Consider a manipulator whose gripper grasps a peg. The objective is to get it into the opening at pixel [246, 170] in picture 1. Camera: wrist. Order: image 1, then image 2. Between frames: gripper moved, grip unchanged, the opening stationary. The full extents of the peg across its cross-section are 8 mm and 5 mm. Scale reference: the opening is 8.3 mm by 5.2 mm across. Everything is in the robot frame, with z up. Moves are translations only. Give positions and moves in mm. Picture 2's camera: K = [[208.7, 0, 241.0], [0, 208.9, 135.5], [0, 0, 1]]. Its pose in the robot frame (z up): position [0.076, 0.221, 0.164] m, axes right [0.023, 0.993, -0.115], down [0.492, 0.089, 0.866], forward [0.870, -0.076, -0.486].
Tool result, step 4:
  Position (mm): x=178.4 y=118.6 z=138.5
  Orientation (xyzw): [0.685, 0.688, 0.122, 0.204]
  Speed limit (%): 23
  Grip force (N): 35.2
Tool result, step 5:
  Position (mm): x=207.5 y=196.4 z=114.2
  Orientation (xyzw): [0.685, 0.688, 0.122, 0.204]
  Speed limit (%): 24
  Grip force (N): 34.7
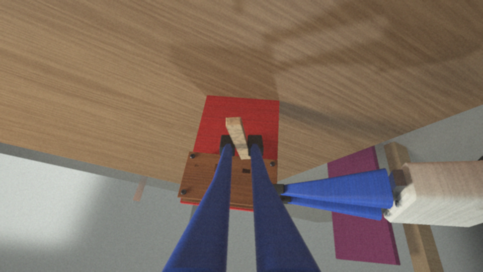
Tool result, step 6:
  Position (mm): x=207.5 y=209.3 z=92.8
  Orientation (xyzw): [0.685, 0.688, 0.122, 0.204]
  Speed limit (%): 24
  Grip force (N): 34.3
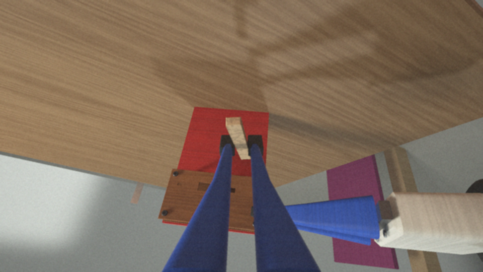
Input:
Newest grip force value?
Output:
34.3 N

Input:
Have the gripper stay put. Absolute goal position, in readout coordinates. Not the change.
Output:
x=207.5 y=209.3 z=92.8

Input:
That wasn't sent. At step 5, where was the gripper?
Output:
x=207.5 y=196.4 z=114.2
